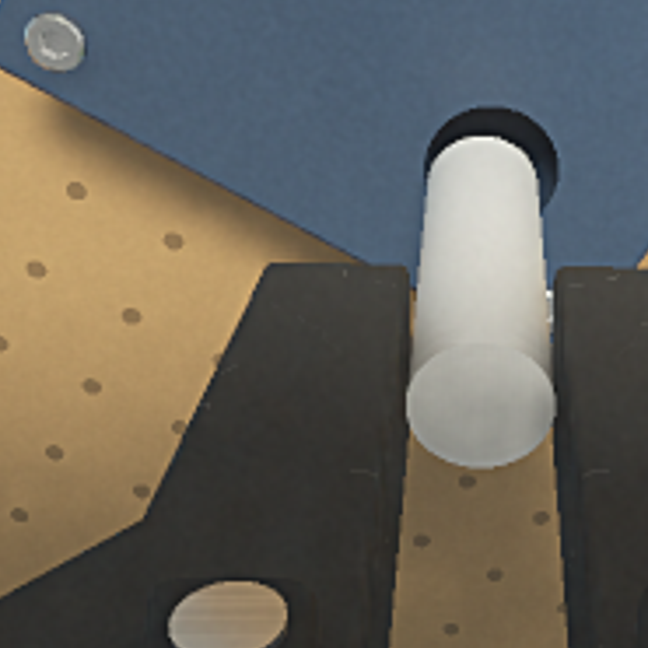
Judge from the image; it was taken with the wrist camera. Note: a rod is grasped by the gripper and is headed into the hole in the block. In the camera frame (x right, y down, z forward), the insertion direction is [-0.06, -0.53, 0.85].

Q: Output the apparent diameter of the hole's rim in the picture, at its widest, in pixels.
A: 135 px

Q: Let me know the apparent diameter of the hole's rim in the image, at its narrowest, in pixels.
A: 125 px

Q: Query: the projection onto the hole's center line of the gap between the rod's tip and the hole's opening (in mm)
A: 4.5 mm

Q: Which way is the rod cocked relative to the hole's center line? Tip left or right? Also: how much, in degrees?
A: Right, 0.1°

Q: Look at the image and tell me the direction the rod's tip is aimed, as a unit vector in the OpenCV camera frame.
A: [-0.06, -0.53, 0.85]

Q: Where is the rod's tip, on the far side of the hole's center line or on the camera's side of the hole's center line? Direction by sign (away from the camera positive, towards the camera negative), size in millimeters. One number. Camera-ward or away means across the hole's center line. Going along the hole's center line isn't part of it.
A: -0.2

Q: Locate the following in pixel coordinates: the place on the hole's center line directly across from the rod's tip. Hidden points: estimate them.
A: (491, 190)

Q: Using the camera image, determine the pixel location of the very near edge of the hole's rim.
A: (491, 106)

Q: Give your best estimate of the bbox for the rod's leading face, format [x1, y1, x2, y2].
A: [427, 136, 537, 237]

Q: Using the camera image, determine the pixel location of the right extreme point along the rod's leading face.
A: (537, 188)

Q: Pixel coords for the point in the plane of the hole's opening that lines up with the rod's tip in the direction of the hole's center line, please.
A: (482, 168)

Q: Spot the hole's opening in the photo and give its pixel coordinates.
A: (491, 170)

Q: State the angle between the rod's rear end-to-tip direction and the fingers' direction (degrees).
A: 0.0°

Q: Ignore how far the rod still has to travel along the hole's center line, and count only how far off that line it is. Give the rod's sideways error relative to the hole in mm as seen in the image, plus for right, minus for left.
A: -0.8 mm

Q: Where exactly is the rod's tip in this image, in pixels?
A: (482, 188)
